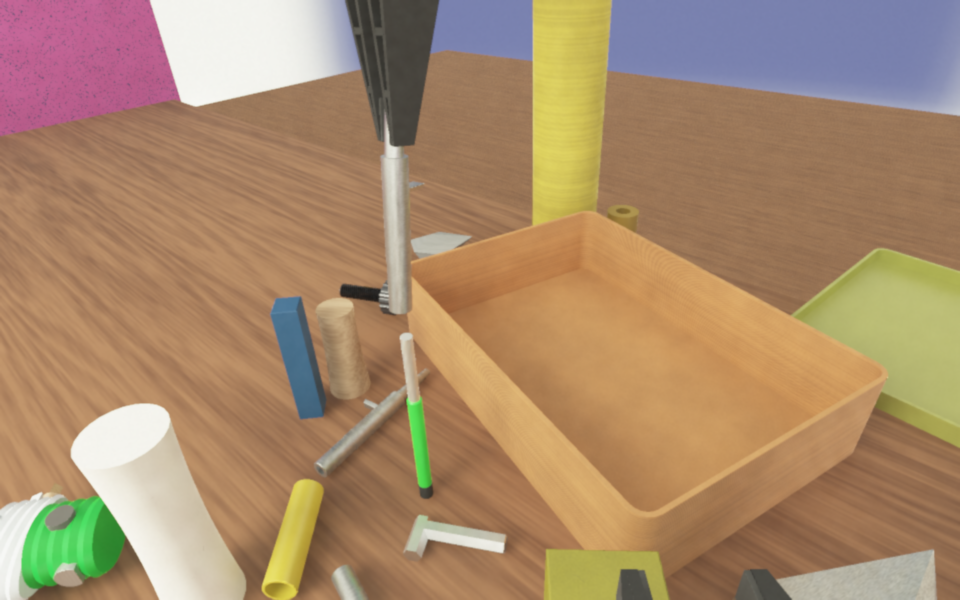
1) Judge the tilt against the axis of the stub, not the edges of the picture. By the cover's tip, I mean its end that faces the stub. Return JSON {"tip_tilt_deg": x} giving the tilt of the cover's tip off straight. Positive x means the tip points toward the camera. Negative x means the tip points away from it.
{"tip_tilt_deg": 7}

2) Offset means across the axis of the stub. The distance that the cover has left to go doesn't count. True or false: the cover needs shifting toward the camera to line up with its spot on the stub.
True

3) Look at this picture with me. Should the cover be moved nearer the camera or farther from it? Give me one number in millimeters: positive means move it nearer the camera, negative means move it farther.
+11 mm

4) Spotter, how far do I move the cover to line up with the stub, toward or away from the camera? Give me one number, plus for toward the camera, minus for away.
+11 mm

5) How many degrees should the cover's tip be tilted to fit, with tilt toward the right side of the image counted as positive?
5°

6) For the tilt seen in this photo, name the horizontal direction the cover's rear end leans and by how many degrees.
Right, 5°

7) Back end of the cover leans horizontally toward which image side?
Right

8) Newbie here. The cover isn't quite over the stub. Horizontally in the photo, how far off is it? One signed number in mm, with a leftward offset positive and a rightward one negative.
+1 mm

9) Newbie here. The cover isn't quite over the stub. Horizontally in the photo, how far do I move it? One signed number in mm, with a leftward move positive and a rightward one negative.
-1 mm

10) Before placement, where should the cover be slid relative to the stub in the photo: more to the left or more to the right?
It should be slid more to the right.
